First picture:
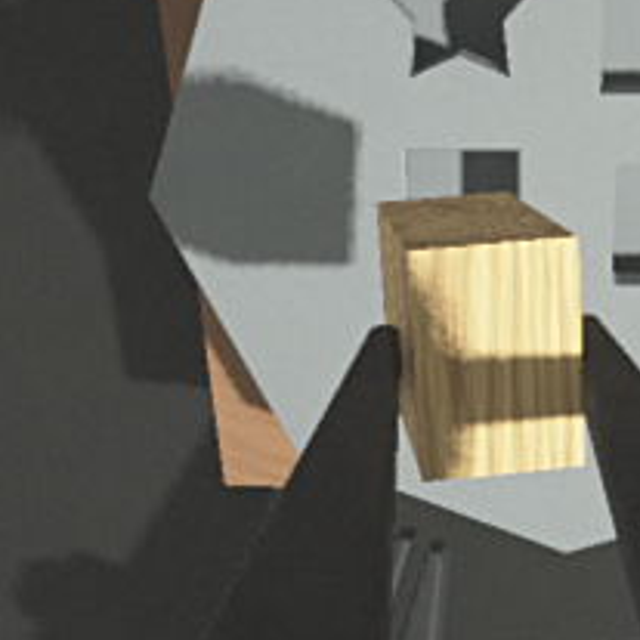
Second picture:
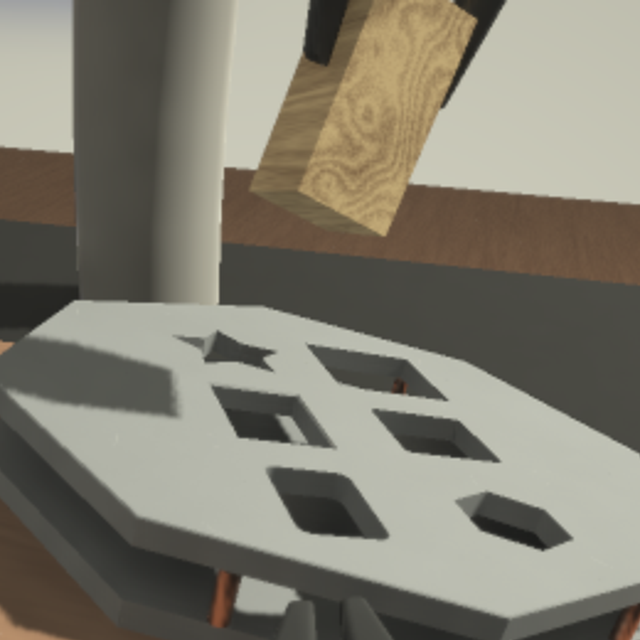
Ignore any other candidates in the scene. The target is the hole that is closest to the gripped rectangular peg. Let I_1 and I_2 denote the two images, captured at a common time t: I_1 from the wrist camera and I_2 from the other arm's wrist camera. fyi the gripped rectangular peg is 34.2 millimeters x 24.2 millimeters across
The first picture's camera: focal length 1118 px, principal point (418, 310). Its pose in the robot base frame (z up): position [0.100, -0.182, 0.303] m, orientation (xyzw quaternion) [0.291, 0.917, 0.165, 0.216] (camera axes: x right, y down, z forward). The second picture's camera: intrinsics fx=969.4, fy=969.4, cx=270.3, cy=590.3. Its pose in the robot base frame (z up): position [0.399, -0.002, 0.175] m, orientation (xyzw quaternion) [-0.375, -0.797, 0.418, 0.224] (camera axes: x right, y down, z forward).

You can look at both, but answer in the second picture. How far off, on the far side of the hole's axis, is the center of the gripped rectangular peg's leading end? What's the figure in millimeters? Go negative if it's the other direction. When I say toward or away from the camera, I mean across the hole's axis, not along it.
7.3
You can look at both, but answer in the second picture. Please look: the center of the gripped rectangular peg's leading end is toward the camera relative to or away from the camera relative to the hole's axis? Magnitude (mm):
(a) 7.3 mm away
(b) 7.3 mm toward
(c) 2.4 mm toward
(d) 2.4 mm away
a
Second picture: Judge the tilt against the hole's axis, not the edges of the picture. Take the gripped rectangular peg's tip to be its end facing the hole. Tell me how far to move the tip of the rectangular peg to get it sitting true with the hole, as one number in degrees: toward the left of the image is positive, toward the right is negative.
-9°
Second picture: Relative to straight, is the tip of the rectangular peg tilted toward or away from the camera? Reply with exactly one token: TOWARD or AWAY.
TOWARD
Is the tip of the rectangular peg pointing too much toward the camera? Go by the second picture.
Yes
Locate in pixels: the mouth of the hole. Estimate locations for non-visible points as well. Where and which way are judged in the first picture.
(462, 225)
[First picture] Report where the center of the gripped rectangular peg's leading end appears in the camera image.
(447, 288)
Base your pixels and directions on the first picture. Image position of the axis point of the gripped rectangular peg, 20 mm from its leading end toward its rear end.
(465, 313)
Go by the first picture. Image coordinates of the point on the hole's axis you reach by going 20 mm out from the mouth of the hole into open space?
(455, 260)
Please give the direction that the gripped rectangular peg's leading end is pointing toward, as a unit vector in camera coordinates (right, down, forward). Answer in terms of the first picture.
[-0.12, -0.23, 0.97]
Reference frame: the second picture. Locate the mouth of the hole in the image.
(270, 414)
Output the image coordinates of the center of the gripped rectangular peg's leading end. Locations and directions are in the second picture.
(314, 212)
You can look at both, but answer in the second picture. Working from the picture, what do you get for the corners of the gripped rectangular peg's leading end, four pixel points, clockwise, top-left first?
(248, 190), (297, 190), (385, 236), (328, 231)
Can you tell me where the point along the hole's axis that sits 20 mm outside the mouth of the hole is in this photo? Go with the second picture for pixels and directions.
(288, 340)
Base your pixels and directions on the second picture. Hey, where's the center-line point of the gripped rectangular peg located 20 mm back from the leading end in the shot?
(347, 130)
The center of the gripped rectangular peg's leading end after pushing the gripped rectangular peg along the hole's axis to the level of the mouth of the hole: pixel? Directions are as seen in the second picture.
(267, 403)
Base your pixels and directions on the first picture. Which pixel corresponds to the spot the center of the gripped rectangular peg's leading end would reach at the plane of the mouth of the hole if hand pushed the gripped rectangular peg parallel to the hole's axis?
(467, 194)
